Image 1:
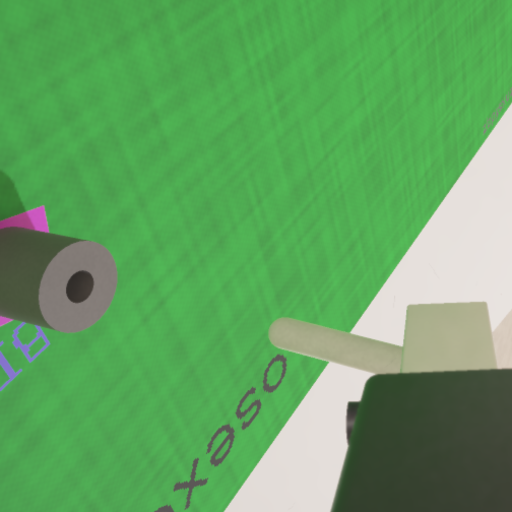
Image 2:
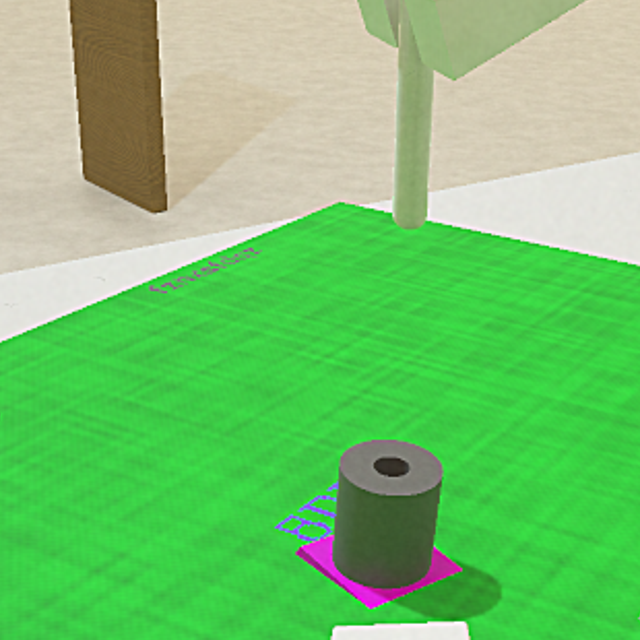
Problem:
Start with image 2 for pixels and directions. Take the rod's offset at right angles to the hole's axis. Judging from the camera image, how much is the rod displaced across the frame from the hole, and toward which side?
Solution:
1.3 mm toward the left
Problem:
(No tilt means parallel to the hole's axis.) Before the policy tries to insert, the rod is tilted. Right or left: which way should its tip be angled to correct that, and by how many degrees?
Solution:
Left, 3.3 degrees
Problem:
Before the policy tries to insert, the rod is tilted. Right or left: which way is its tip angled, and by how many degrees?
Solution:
Right, 3.3 degrees
